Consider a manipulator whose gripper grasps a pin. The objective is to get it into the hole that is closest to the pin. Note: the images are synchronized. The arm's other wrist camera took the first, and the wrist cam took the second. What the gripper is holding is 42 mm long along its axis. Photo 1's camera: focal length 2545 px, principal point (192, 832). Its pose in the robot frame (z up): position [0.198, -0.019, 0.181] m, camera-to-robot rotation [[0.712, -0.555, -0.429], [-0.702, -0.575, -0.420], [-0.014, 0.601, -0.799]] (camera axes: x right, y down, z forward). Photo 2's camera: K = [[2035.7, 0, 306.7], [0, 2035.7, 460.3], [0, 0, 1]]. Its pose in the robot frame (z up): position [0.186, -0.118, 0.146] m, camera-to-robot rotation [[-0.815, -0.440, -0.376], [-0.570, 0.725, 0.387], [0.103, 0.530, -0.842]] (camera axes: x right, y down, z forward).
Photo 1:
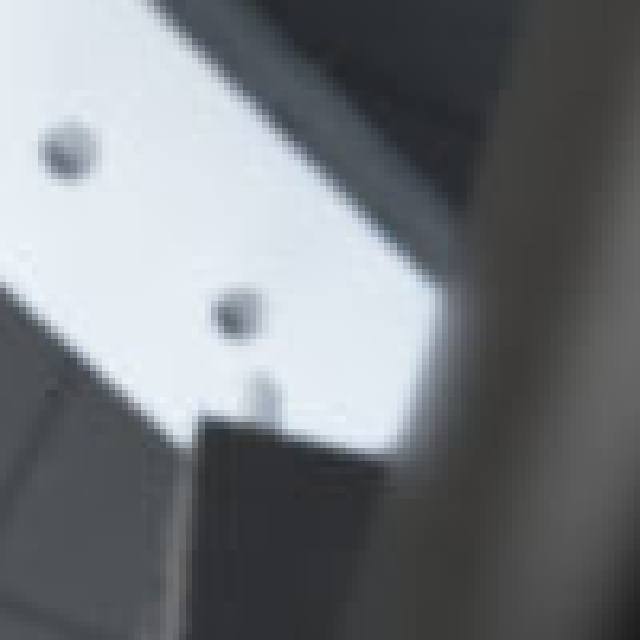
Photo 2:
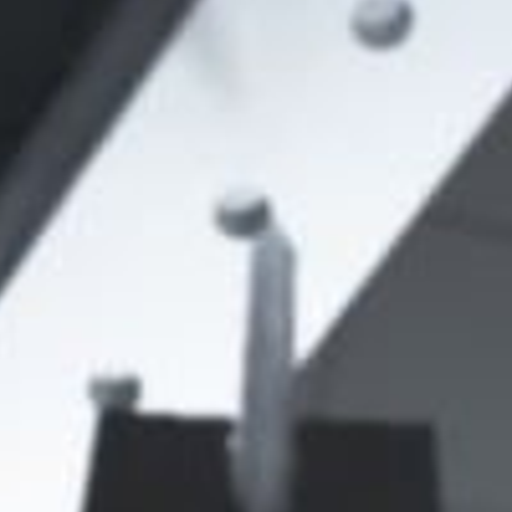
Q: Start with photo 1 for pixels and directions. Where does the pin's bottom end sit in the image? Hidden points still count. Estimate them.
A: (256, 371)

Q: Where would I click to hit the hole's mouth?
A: (241, 314)

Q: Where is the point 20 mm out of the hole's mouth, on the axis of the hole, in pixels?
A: (241, 455)

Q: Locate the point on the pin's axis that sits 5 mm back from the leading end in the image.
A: (256, 397)

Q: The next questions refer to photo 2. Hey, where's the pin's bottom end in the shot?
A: (275, 221)

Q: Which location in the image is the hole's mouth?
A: (242, 214)

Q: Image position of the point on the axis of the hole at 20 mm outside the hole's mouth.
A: (268, 357)

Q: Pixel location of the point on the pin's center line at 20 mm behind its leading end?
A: (267, 382)

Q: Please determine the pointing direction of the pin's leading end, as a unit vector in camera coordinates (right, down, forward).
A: [0.01, -0.56, 0.83]

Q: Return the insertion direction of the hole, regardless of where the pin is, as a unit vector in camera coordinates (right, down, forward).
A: [-0.10, -0.53, 0.84]

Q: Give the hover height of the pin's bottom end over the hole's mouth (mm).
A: 4.4

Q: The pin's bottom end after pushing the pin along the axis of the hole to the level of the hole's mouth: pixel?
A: (269, 193)

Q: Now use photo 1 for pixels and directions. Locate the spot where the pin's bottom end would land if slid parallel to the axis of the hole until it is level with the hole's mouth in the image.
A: (256, 342)

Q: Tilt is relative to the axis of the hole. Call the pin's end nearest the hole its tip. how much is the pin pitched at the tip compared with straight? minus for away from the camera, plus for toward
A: -7°

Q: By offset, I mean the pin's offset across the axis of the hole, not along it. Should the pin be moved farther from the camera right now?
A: No

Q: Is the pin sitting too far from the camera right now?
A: Yes

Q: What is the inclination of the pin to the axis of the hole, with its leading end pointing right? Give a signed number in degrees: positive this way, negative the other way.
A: 1
